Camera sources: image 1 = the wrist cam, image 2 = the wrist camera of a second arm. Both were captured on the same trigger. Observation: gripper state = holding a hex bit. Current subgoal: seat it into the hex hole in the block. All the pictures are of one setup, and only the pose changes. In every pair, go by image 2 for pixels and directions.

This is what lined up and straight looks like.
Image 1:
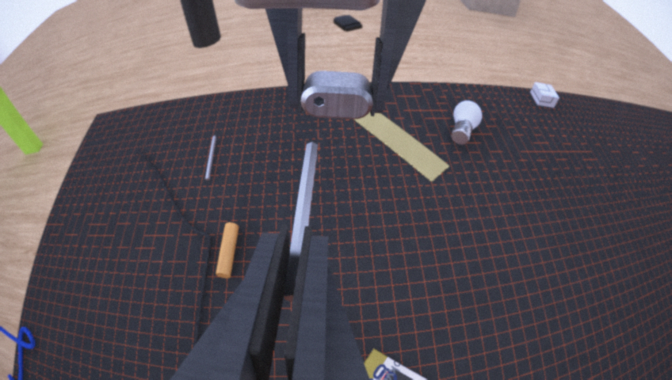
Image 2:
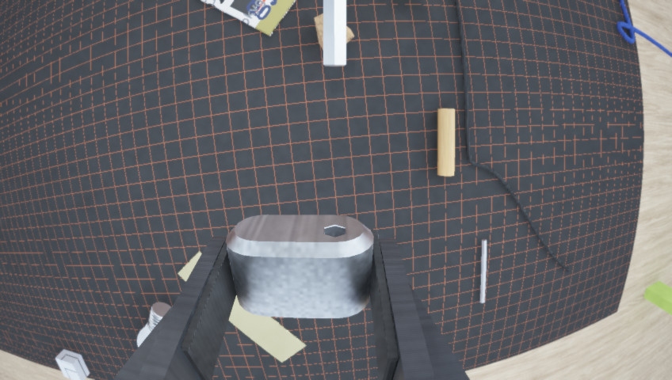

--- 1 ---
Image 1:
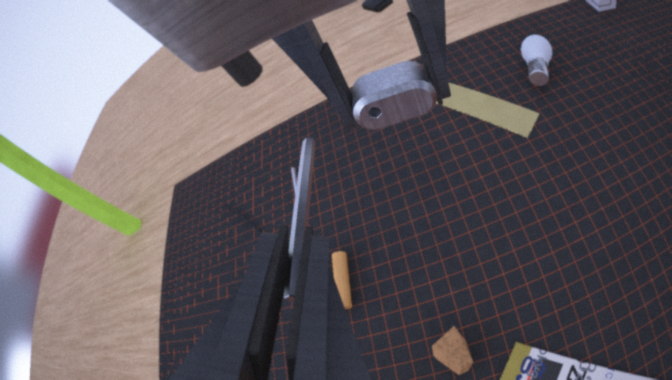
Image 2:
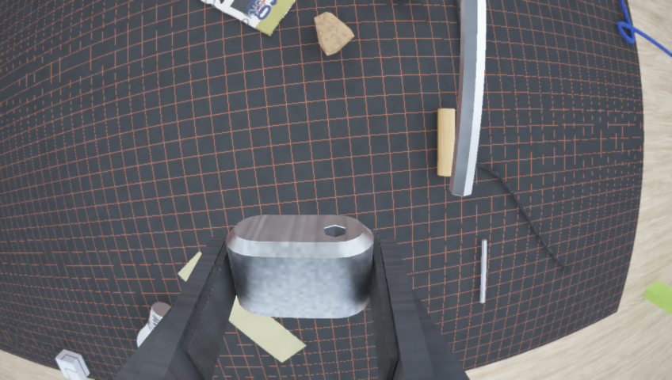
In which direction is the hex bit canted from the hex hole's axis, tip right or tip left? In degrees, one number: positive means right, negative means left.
0

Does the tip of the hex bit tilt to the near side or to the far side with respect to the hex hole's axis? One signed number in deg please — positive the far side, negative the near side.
0

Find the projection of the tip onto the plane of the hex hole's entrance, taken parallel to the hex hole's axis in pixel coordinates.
(452,238)

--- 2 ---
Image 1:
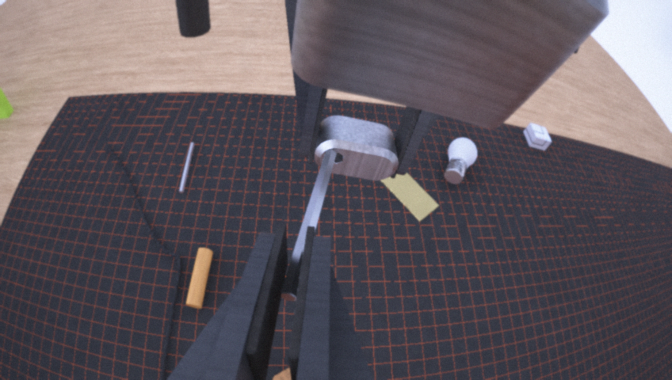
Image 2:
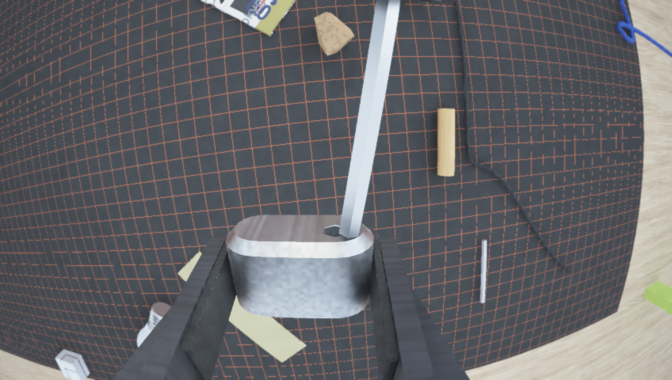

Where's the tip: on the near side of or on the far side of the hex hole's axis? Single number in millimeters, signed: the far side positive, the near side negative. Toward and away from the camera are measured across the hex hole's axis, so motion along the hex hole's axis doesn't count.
-1.5

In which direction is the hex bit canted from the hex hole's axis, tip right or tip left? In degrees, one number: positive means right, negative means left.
-8

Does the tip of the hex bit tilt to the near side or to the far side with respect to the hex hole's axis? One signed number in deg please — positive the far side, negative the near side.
2

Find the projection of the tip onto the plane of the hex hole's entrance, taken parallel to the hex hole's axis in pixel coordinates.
(348,235)

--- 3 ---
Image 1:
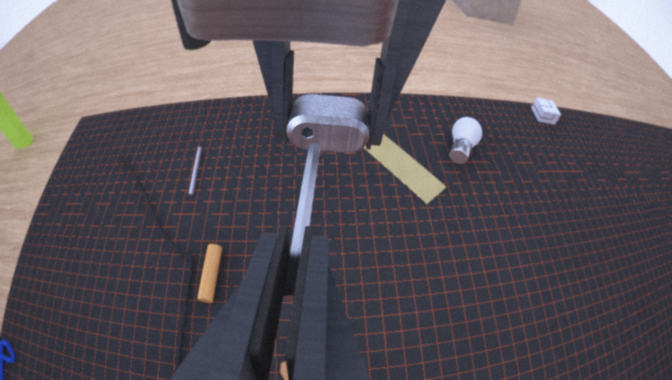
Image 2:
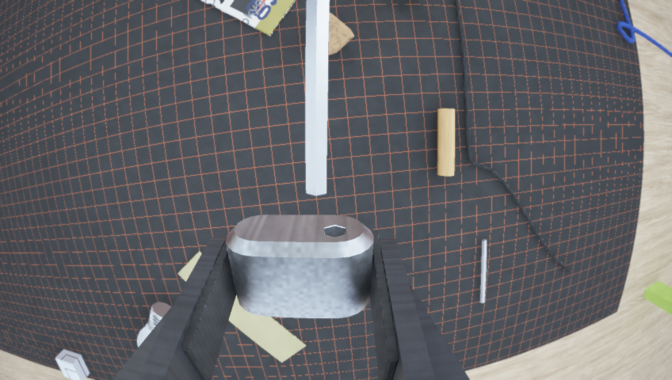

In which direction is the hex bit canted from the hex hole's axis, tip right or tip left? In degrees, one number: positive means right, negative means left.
-1

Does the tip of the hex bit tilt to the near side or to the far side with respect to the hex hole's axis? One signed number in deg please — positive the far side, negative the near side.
0

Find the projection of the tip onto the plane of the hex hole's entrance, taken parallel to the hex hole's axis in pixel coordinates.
(317,230)
